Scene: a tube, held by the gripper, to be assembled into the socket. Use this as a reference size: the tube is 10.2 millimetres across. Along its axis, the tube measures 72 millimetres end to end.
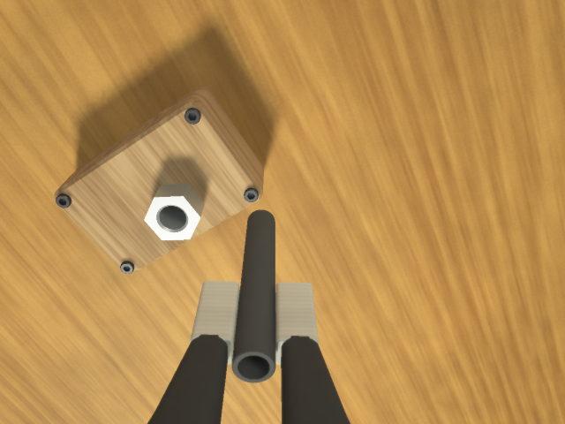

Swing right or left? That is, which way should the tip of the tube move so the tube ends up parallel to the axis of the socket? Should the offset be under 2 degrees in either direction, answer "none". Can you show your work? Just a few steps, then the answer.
Tip at (261, 222)
50 mm back along its center line: (256, 308)
If it were straight, that would be at (256, 311)
The difference has a component of 1.0 px left
At about 3.64 px/mm, that's 1.0 / 3.64 = 0.3 mm
Its rear end leans asin(0.3 / 50) = 0° that way
Answer: none
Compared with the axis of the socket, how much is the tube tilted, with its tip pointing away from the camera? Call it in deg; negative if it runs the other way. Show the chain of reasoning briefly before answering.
Tip at (261, 222)
50 mm back along its center line: (256, 308)
If it were straight, that would be at (256, 311)
The difference has a component of 3.8 px toward the camera
At about 2.93 px/mm, that's 3.8 / 2.93 = 1.3 mm
Its rear end leans asin(1.3 / 50) = 1° that way, so its tip points away from the camera
Answer: 1
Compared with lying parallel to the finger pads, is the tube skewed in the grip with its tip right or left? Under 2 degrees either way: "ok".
ok
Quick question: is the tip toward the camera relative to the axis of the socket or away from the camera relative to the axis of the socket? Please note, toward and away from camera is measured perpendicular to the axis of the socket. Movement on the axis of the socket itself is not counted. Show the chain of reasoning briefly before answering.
Tip at (261, 222), socket at (172, 218)
Gap along the axis ≈ 36.7 mm
Pushed straight in, it lands at (263, 180)
Its miss has a component of 58.4 px toward the camera
Scale that way ≈ 2.0 px/mm
Offset = 58.4 / 2.0 = 29.2 mm
Answer: Toward
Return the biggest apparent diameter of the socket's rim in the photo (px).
28 px
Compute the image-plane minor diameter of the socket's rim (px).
23 px
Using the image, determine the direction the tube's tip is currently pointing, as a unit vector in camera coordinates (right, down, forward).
[-0.02, -0.45, 0.89]
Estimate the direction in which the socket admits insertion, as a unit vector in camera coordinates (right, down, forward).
[-0.01, -0.47, 0.88]
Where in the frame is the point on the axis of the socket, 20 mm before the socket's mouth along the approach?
(163, 242)
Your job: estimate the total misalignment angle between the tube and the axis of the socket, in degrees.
2 degrees
